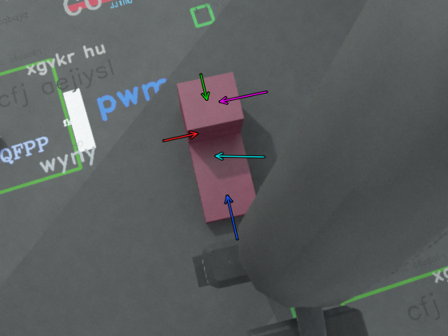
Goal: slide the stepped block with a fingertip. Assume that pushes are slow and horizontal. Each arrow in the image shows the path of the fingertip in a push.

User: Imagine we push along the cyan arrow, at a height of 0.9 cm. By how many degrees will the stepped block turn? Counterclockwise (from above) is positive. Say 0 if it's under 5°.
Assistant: -29
